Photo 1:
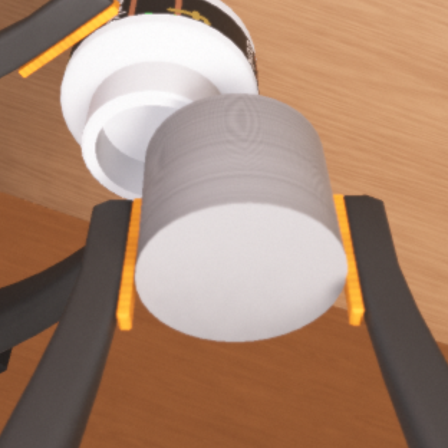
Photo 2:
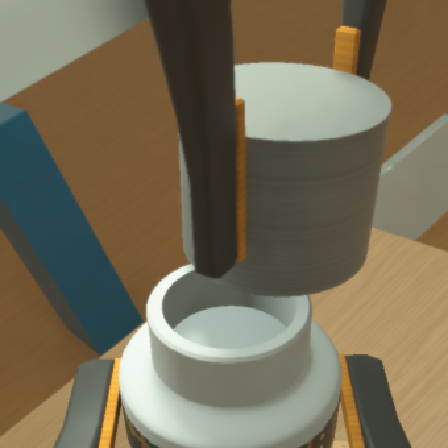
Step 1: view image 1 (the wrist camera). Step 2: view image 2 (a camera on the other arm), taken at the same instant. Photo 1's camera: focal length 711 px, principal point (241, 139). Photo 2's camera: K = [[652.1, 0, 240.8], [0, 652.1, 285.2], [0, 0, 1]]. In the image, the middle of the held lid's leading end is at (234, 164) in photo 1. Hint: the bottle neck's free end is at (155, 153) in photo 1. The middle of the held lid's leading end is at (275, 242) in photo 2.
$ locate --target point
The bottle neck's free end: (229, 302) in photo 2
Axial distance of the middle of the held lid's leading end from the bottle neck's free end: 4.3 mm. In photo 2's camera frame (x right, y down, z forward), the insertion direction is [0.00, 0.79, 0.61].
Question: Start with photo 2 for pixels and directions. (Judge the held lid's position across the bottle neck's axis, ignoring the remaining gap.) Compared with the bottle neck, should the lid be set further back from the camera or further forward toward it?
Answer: Further forward
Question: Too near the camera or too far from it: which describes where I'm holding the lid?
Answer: Too far from it.
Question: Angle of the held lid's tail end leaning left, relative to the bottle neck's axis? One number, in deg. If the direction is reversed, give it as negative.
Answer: -1.2
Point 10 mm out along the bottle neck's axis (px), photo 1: (152, 185)
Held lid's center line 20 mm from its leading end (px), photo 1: (239, 236)
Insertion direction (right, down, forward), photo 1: [-0.02, -0.63, 0.78]
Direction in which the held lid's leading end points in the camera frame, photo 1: [-0.05, -0.64, 0.77]
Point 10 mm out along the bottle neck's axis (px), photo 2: (228, 259)
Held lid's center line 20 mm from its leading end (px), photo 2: (280, 150)
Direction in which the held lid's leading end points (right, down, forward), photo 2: [-0.02, 0.80, 0.59]
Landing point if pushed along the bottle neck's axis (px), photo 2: (274, 259)
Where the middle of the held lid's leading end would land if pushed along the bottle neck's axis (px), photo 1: (234, 151)
